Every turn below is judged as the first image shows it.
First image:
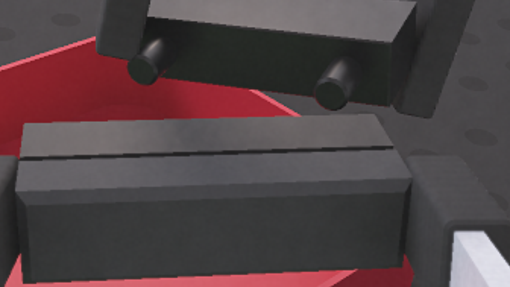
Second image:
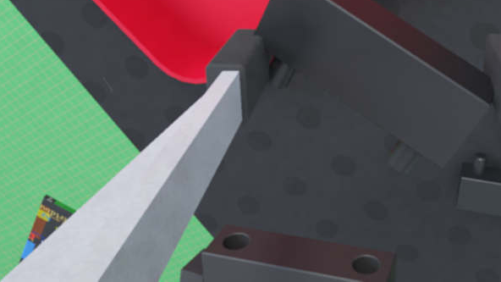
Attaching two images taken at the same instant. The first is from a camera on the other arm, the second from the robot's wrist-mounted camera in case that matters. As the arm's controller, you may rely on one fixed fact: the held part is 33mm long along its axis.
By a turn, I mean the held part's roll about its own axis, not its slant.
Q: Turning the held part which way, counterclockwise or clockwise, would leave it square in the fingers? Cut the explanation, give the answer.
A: clockwise
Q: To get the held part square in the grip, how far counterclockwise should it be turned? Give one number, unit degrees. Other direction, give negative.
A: -20
